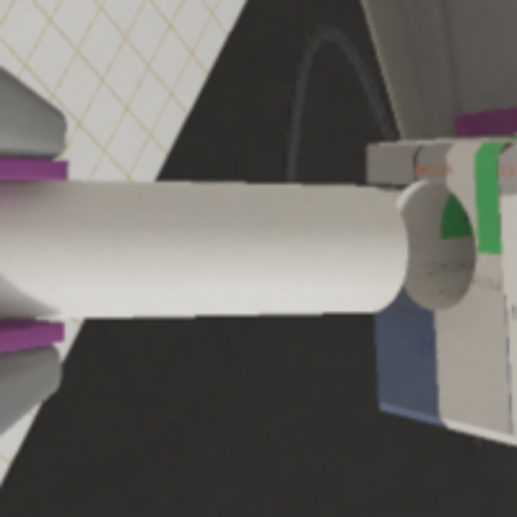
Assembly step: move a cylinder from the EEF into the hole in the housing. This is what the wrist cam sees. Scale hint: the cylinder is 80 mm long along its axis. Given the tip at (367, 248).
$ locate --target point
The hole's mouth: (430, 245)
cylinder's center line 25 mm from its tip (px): (209, 248)
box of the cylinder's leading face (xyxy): [331, 187, 407, 311]
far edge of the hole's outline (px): (389, 250)
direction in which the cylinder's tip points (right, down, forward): [0.91, 0.03, 0.41]
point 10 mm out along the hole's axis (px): (372, 252)
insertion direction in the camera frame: [0.91, -0.06, 0.42]
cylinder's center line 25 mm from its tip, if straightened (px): (211, 265)
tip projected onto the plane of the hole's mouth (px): (419, 243)
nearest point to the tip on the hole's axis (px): (379, 251)
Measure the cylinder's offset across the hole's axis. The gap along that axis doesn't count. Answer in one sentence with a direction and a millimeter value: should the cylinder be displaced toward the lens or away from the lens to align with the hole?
It should be displaced 2.4 mm toward the lens.
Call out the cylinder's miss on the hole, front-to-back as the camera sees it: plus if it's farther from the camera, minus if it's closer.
+2.4 mm
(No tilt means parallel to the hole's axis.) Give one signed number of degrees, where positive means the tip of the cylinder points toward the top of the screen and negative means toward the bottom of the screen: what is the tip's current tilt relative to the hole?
-5
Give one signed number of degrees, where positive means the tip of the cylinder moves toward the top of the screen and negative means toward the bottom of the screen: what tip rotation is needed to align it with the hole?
5
